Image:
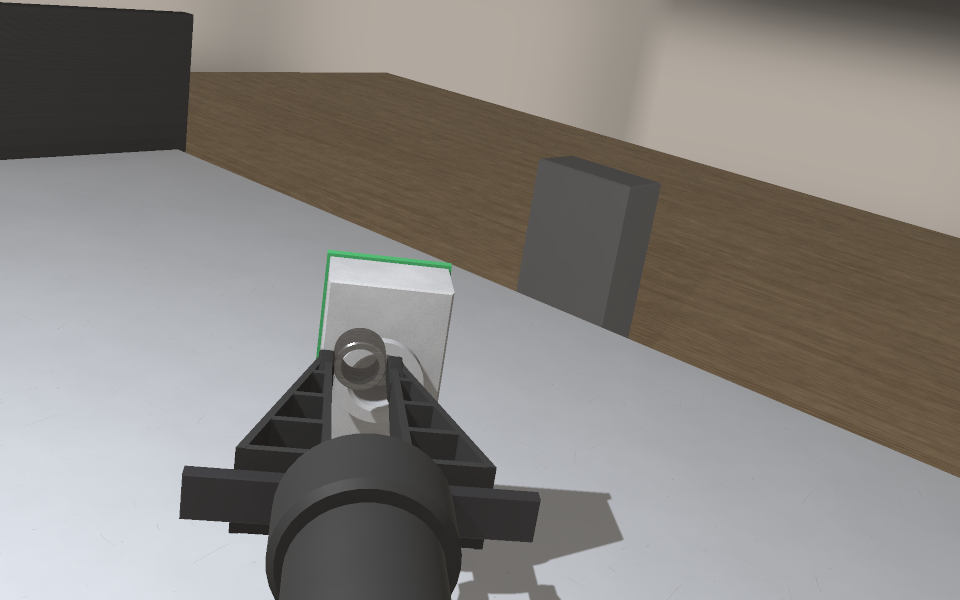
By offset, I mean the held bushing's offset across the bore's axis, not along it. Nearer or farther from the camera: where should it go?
farther
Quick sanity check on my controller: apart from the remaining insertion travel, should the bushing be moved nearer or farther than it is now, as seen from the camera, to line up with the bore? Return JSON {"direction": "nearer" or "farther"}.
{"direction": "farther"}
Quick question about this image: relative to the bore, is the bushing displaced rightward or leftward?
It's displaced leftward.
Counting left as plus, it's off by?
8.0 mm
